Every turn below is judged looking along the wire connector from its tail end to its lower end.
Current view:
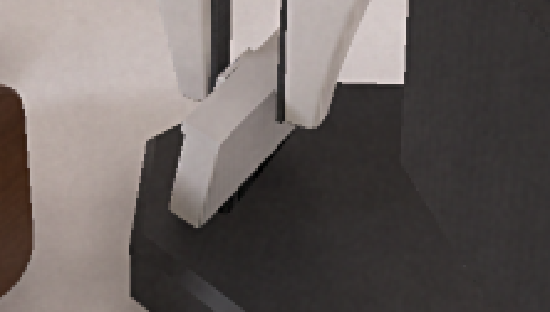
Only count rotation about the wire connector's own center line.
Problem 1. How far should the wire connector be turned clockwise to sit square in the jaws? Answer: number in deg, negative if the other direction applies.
-9
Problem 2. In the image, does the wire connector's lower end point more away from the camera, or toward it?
away
